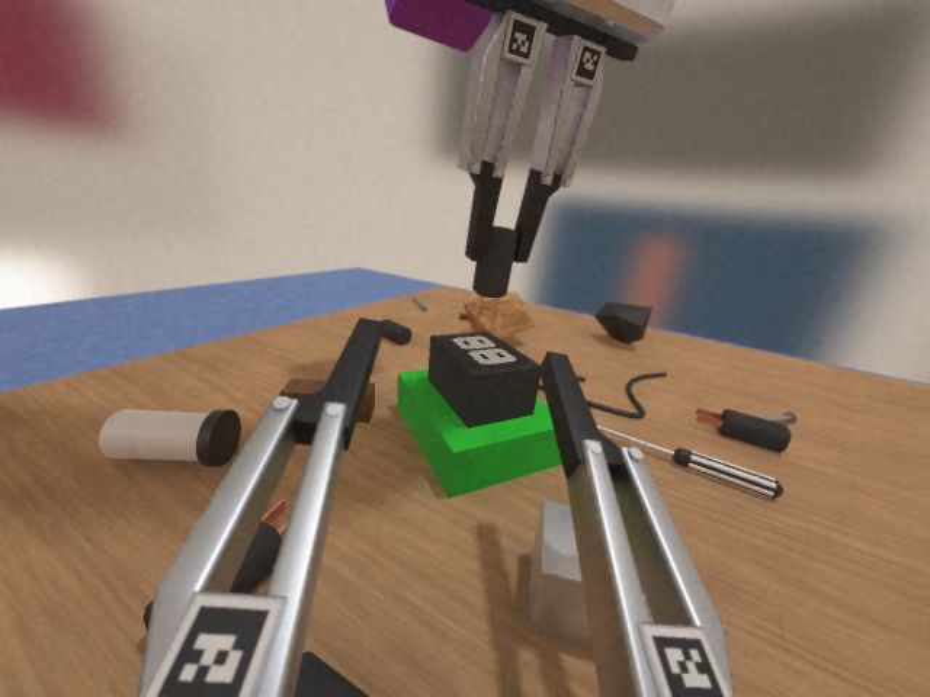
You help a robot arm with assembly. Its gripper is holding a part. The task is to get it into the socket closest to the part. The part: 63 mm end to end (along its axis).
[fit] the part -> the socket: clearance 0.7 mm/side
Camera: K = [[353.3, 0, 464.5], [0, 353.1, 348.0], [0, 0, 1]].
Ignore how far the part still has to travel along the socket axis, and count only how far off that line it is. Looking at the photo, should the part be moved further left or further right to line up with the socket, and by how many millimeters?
Further left, 5.8 mm
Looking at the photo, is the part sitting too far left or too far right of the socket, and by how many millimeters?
Too far right, 5.8 mm
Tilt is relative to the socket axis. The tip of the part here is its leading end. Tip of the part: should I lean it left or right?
Right.
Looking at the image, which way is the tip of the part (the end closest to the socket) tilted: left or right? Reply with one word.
left
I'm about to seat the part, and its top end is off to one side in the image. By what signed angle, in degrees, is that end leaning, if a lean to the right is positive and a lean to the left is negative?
3°
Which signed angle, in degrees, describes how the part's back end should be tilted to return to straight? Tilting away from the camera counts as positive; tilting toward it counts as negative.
+5°
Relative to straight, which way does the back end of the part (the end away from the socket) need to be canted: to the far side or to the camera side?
Far side
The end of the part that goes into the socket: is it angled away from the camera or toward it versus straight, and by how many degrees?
Away from the camera, 5°
